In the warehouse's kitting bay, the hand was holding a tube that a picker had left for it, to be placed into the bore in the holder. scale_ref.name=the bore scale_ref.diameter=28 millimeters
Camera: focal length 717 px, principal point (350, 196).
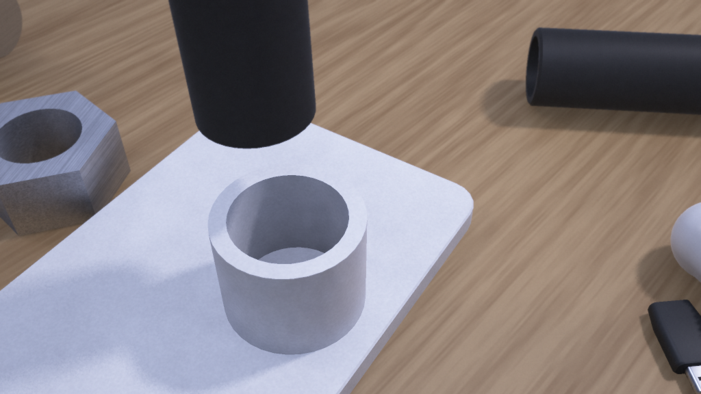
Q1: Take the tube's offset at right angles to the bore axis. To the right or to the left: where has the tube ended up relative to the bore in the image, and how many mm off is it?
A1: To the left, 4.6 mm
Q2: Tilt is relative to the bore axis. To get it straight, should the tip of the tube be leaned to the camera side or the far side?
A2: Lean it 2° to the far side.
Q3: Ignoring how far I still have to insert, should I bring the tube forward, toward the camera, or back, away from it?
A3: I should bring it forward.
